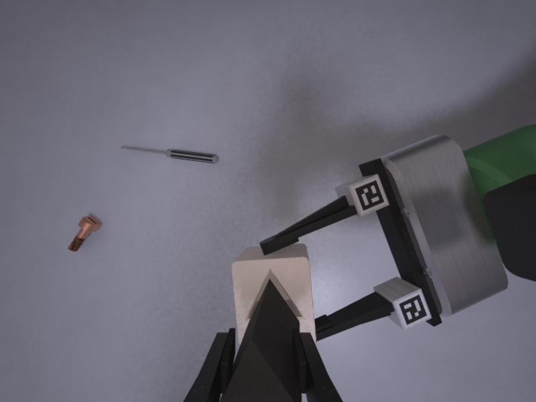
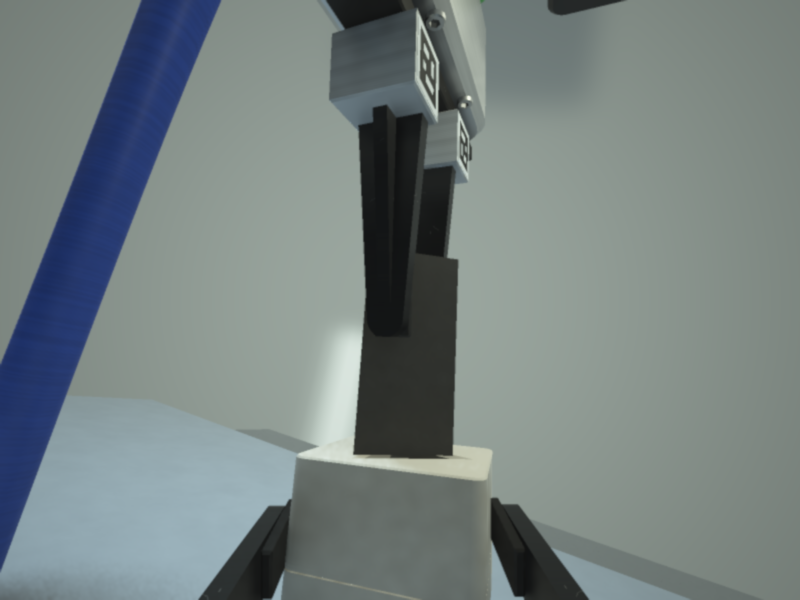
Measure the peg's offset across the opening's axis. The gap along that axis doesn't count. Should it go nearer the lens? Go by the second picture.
Yes
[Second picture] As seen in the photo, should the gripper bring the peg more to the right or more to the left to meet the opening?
It should bring it more to the right.
